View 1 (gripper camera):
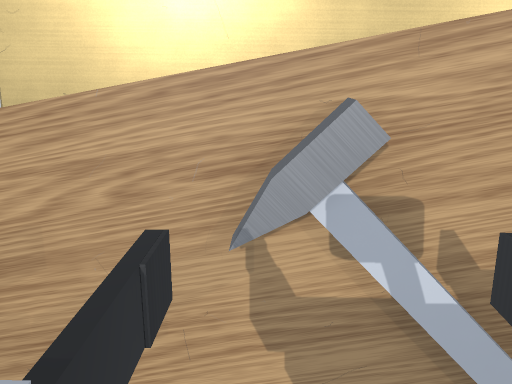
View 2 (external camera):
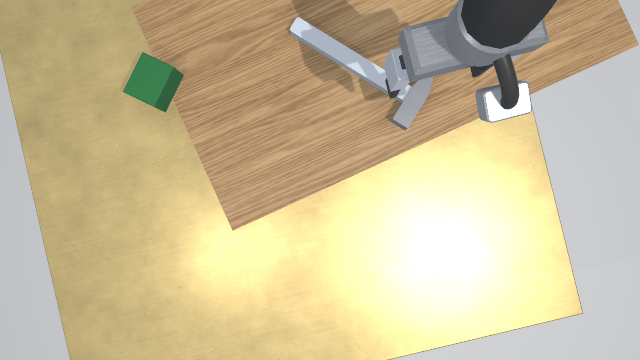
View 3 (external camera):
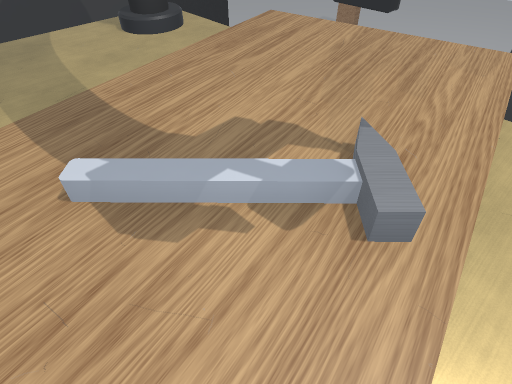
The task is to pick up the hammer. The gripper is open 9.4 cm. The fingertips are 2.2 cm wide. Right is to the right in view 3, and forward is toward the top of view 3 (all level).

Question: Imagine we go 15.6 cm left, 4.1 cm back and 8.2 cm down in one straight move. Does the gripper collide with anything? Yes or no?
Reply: No
